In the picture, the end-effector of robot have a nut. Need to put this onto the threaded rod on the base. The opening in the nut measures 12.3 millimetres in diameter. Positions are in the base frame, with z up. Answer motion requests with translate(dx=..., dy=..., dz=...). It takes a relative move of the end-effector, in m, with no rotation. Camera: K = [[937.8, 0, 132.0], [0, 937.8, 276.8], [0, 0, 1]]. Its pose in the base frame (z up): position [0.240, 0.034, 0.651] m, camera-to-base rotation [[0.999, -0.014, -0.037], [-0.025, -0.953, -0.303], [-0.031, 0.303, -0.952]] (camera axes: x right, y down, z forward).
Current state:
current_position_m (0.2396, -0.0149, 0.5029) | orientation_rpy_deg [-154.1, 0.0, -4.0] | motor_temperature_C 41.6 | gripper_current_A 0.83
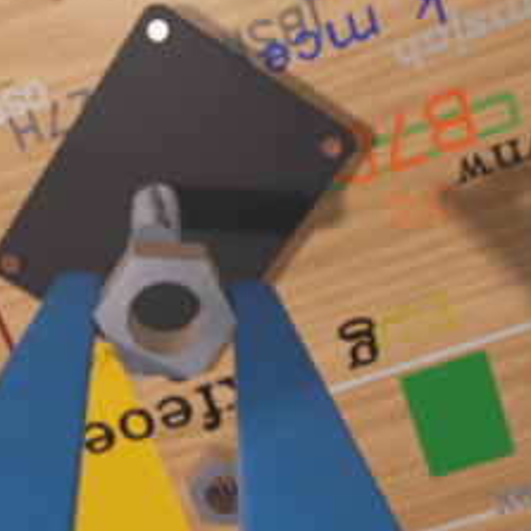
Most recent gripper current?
0.83 A
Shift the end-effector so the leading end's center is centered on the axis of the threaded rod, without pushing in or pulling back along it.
translate(dx=-0.0022, dy=-0.0054, dz=0.0000)
